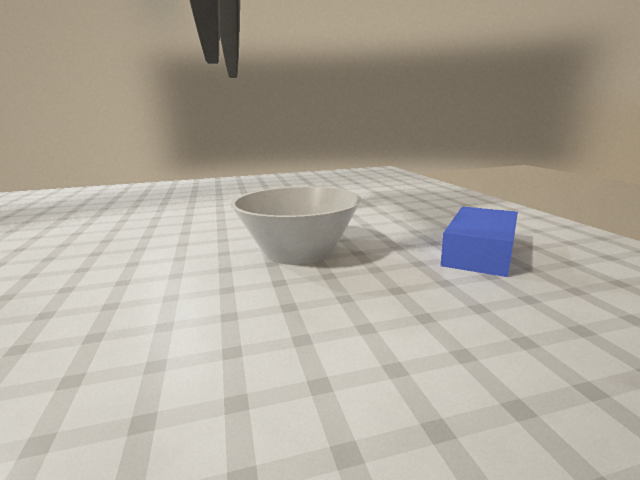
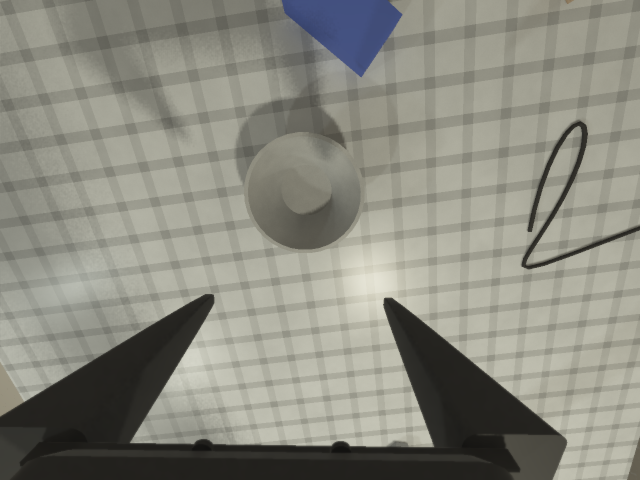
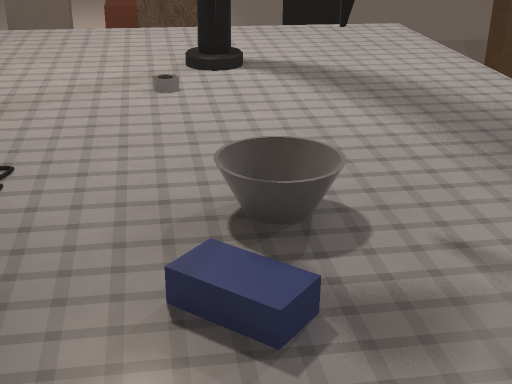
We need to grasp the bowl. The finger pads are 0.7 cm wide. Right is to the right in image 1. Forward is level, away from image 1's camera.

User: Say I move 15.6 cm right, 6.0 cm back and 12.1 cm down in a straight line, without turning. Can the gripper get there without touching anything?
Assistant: Yes
